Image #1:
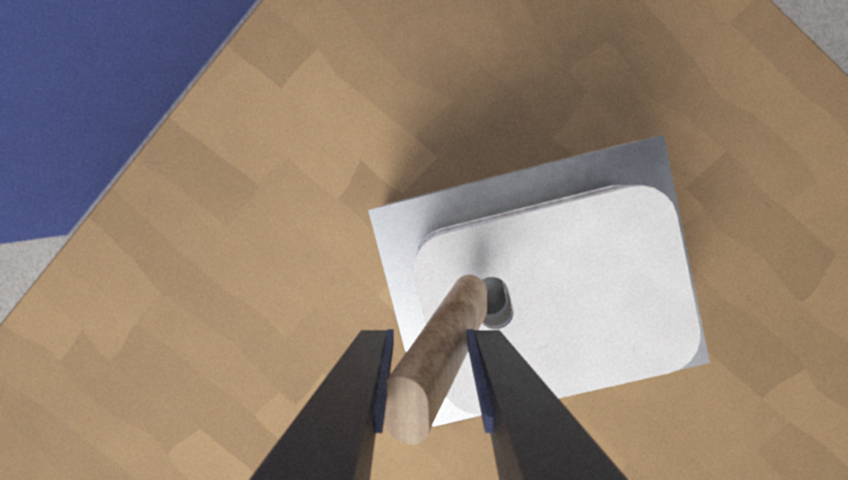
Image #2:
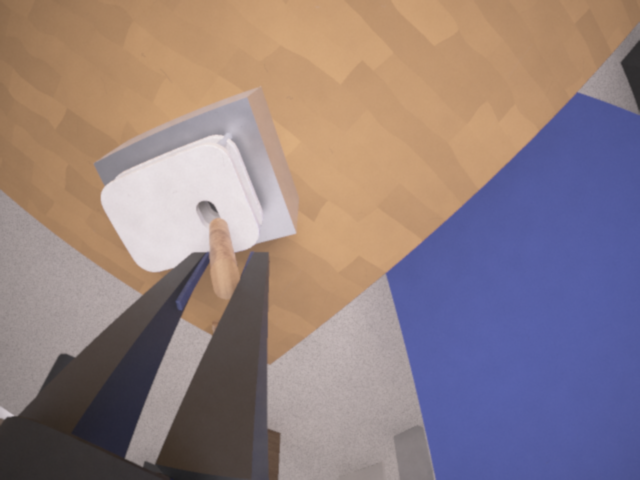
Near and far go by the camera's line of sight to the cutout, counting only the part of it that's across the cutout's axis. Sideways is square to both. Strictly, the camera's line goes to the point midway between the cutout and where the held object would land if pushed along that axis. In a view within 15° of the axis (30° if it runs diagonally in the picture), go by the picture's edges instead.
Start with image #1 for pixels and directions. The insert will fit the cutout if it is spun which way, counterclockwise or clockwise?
counterclockwise
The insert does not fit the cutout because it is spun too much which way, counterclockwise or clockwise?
clockwise
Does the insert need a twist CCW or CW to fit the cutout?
It needs a 14° twist CCW.
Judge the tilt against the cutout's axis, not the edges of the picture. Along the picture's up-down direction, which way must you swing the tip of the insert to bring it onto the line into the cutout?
Downward
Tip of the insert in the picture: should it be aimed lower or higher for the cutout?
lower
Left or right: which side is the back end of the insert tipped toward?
Left
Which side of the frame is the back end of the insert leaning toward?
Left
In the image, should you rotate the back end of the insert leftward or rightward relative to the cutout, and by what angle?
Rightward, 18°
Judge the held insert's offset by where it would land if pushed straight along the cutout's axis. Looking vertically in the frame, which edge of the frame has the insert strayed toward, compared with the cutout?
The top edge
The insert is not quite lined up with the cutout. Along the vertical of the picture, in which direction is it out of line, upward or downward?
Upward
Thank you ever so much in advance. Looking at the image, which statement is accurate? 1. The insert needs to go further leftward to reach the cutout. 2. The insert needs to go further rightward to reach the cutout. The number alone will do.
2
